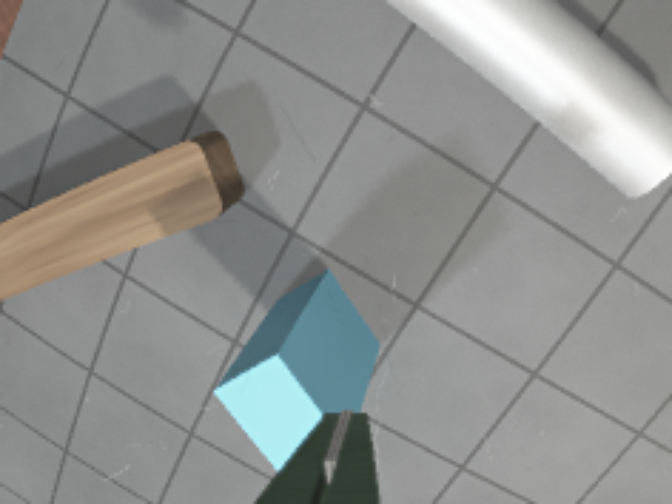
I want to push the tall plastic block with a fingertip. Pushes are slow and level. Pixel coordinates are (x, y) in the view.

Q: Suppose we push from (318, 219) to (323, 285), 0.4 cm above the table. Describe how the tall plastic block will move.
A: It slides along with almost no turn.
